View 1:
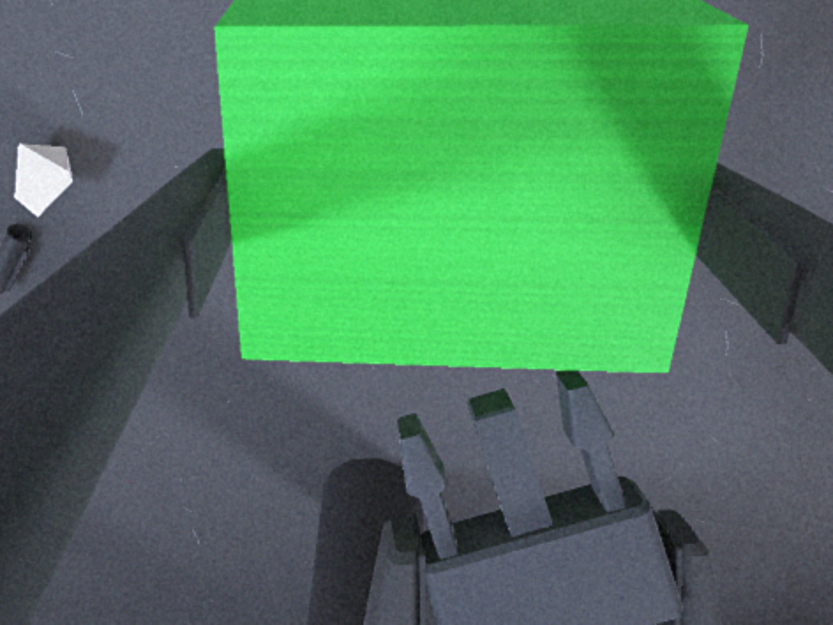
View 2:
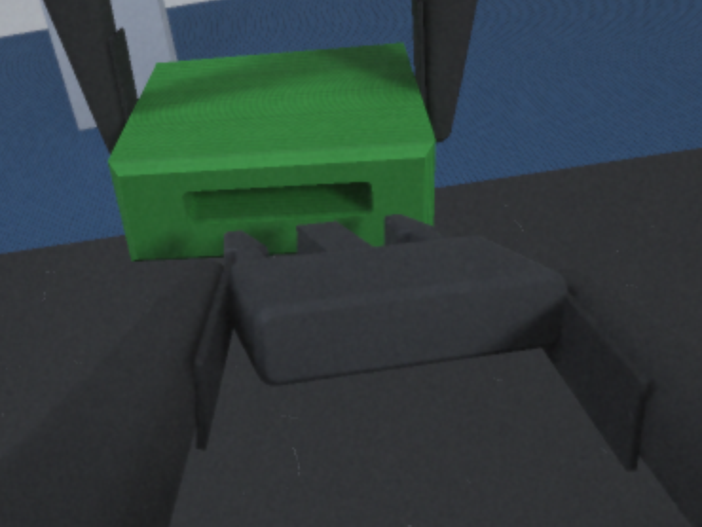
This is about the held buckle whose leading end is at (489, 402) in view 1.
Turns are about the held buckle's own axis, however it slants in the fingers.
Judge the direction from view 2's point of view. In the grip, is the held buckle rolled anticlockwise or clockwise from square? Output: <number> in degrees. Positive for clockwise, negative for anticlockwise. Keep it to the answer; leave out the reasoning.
-3.0
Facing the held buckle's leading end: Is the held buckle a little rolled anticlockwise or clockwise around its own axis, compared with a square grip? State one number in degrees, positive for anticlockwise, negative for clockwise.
-3.0
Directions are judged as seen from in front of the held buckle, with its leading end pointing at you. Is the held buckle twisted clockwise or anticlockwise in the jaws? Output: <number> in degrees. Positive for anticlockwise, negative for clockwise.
-3.0
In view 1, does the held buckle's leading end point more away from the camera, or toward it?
Toward
